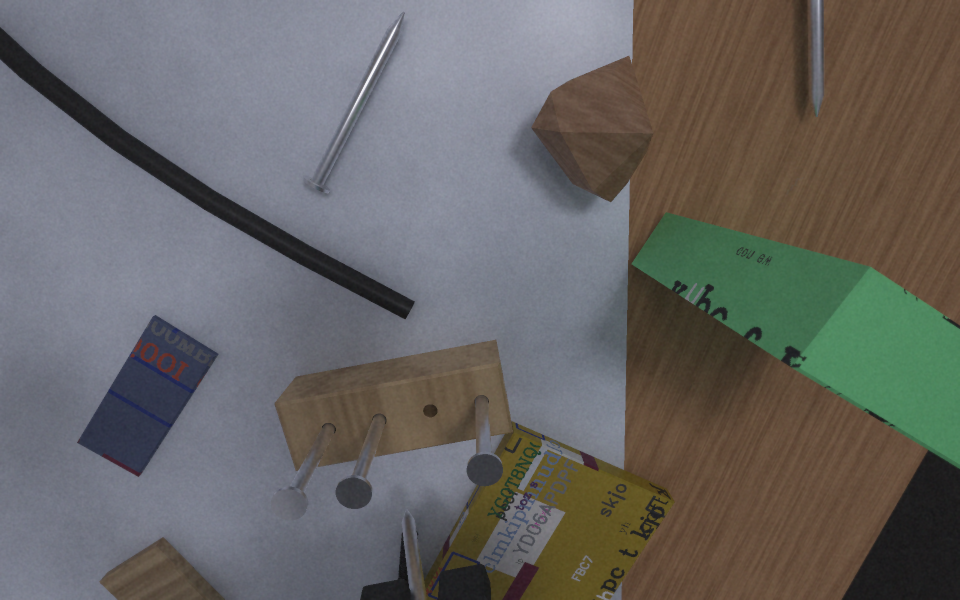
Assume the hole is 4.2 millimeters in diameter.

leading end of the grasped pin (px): (406, 509)
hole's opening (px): (430, 410)
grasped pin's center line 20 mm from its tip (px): (413, 558)
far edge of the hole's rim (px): (429, 417)
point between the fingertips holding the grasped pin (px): (426, 584)
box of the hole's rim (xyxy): [423, 404, 437, 417]
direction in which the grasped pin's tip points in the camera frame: [-0.22, -0.26, 0.94]
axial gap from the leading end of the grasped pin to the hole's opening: 0.7 cm
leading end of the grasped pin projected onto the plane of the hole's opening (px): (409, 495)
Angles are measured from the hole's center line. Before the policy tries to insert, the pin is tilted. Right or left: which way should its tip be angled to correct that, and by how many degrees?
Right, 11 degrees
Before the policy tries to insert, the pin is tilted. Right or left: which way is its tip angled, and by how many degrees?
Left, 11 degrees
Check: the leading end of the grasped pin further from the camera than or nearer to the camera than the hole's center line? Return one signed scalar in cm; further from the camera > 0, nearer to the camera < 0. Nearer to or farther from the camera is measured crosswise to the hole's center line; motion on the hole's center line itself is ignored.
3.0
